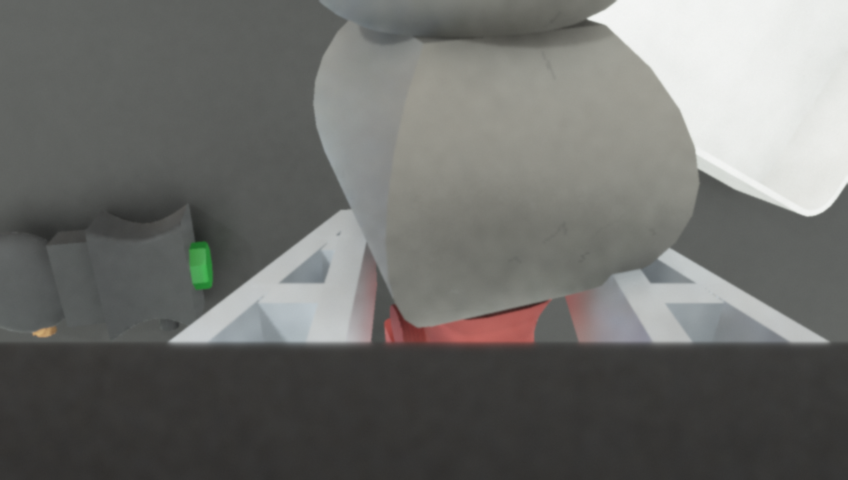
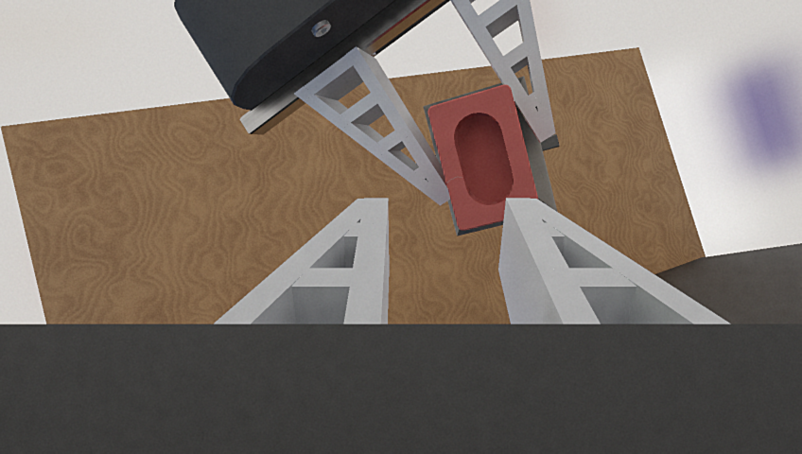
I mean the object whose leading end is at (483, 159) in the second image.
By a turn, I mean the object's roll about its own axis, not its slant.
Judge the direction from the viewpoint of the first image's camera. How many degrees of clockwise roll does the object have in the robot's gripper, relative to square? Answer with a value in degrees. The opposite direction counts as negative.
-18
